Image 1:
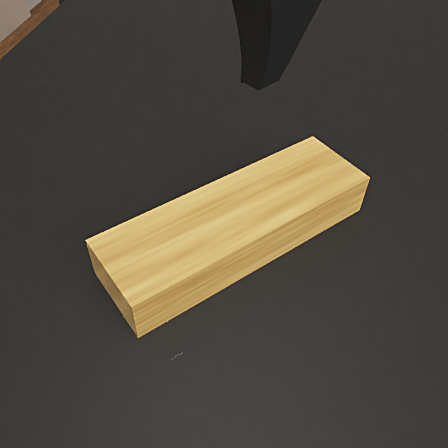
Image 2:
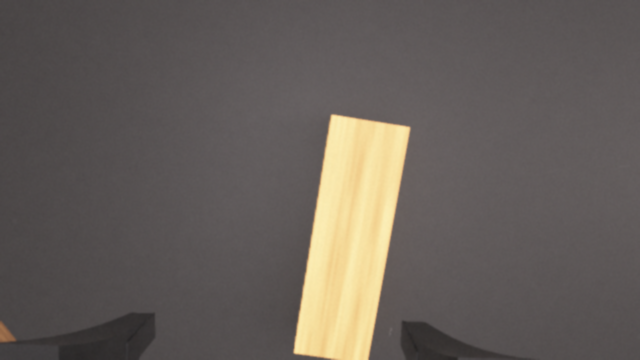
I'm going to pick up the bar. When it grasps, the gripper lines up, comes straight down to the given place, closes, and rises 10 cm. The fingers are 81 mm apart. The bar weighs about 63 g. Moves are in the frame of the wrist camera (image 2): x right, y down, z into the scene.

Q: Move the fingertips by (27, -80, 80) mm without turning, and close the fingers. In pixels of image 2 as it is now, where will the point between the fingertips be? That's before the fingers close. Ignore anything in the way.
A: (344, 122)

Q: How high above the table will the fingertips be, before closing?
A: 3 mm

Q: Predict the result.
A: It's held firmly, and lifts cleanly.

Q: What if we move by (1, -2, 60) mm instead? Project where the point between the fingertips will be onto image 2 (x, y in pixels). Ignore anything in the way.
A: (293, 277)

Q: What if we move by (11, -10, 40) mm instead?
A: (314, 270)

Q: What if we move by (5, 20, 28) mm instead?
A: (297, 352)

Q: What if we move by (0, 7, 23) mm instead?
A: (285, 323)

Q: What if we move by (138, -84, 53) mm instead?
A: (585, 106)

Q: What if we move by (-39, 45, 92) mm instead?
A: (227, 345)
